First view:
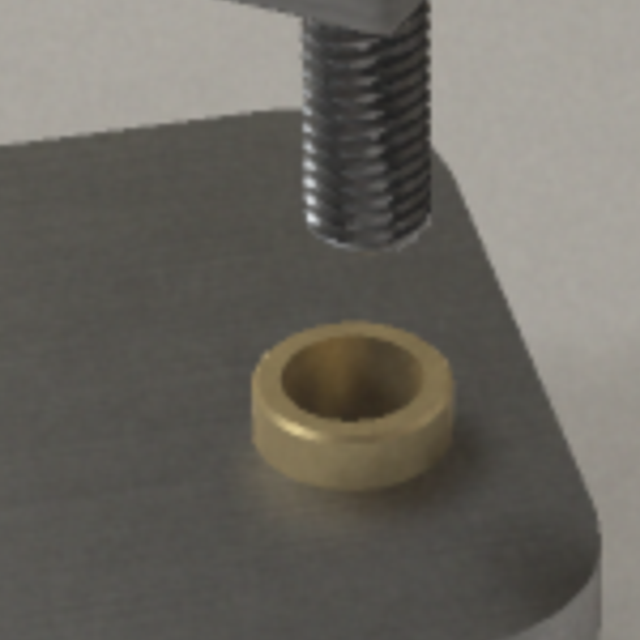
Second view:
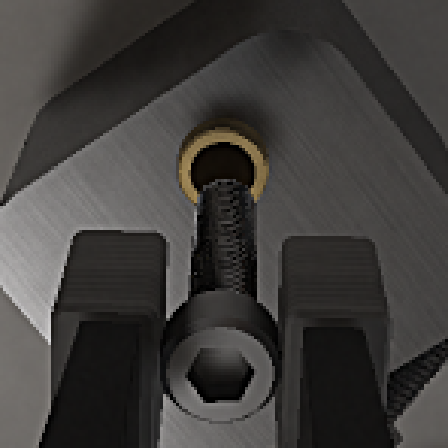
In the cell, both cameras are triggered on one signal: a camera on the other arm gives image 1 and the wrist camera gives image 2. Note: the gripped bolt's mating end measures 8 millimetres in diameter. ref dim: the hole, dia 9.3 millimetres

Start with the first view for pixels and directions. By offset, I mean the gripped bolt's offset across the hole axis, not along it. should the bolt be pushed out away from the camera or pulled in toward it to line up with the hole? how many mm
pushed out away from the camera, 1.1 mm
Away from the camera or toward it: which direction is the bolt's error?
Toward the camera.
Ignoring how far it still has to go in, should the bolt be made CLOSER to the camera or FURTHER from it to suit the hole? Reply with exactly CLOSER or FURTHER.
FURTHER
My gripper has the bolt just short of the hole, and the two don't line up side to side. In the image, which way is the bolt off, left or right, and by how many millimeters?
Right, 1.2 mm
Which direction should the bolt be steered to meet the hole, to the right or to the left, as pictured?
It should be steered to the left.
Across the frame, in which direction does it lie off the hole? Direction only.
right
